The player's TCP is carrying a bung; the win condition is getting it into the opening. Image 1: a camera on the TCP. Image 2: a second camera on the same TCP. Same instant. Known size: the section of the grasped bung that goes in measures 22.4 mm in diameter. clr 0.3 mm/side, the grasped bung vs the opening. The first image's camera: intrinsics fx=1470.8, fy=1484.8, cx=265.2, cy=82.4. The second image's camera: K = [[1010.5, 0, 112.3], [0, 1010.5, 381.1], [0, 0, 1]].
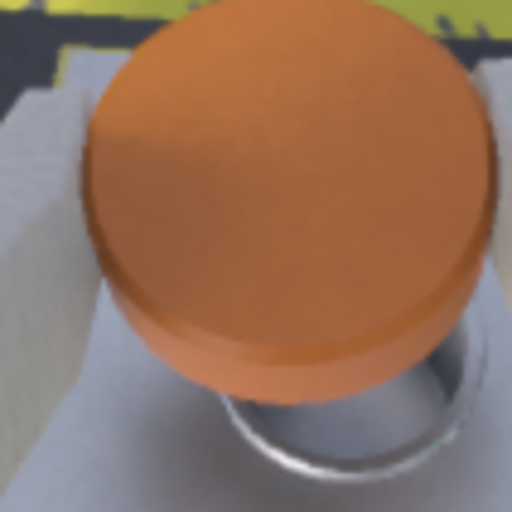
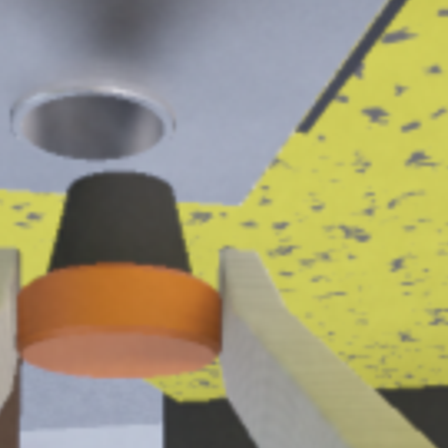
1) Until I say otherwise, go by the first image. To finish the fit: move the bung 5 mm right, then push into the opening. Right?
Yes. It's already straight, so go ahead.
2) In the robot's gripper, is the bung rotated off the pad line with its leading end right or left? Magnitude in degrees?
0.0 degrees
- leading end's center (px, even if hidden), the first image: (297, 297)
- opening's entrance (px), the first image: (347, 338)
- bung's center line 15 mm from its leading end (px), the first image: (292, 225)
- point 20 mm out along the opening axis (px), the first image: (348, 251)
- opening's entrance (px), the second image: (92, 129)
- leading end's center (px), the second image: (120, 192)
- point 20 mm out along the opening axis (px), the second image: (90, 248)
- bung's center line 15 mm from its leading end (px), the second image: (119, 284)
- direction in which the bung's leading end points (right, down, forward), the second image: [0.01, -0.98, 0.21]
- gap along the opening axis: 11 mm
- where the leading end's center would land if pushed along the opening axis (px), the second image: (121, 130)
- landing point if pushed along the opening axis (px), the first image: (300, 340)
